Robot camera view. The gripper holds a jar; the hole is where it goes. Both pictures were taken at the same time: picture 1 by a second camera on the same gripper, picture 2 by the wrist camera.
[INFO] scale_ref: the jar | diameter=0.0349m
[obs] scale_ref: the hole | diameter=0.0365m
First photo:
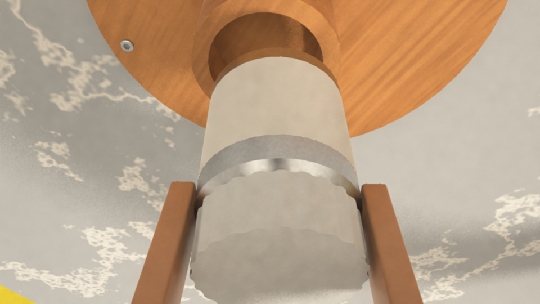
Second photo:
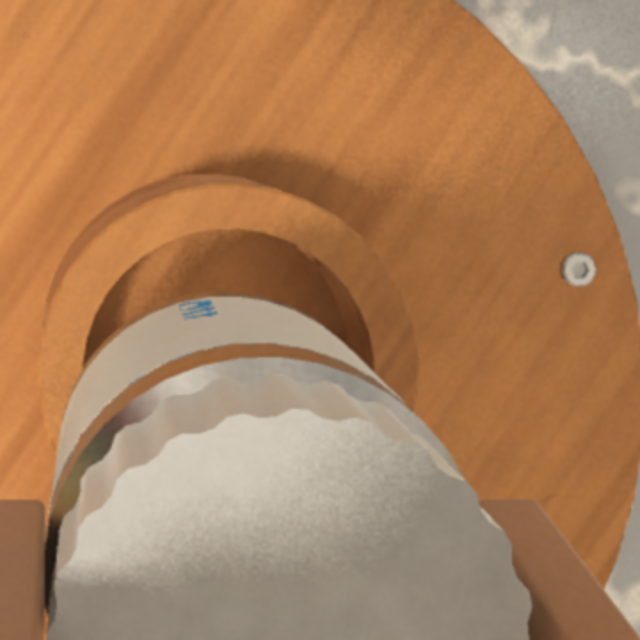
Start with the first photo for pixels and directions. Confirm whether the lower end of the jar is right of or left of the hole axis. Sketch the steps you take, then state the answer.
Leading end at (275, 99), hole at (265, 65)
Gap along the axis ≈ 21.7 mm
Pushed straight in, it lands at (276, 55)
Its miss has a component of 10.5 px right
Scale that way ≈ 3.18 px/mm
Offset = 10.5 / 3.18 = 3.3 mm
=> Right

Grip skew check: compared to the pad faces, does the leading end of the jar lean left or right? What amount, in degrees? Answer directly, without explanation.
Left, 1°

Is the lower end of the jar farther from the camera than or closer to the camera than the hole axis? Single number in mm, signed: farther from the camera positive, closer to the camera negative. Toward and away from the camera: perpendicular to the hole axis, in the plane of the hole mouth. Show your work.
The first photo: leading end at (275, 99), hole at (265, 65)
The second photo: leading end at (220, 449), hole at (228, 374)
Let g be the gap along the axis, d the offset away from the first photo's camera, and s the offset to the right in the first photo
s ≈ 3.3 mm
In the first photo it looks 8.8 mm out along the axis: 0.56 g + 0.83 d - 0.02 s = 8.8
In the second photo it looks 6.3 mm out along the axis: 0.23 g - 0.81 d - 0.54 s = 6.3
Solving: g = 21.6 mm, d = -3.9 mm
=> -3.9

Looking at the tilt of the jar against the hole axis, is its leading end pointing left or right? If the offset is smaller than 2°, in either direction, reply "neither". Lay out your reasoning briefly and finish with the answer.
Leading end at (275, 99)
50 mm back along its center line: (279, 264)
If it were straight, that would be at (272, 264)
The difference has a component of 6.6 px right
At about 5.25 px/mm, that's 6.6 / 5.25 = 1.3 mm
Its rear end leans asin(1.3 / 50) = 1° that way, so its leading end points left
=> neither

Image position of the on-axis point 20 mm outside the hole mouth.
(263, 106)

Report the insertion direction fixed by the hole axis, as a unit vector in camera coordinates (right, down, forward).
[0.02, -0.72, 0.70]

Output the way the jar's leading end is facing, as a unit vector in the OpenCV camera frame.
[0.00, -0.71, 0.70]

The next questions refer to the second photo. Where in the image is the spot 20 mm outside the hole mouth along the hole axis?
(250, 410)

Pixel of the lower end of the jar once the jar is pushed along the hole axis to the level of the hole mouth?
(200, 405)

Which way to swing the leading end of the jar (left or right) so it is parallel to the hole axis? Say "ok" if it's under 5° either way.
ok

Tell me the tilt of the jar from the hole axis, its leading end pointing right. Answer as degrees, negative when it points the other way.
1
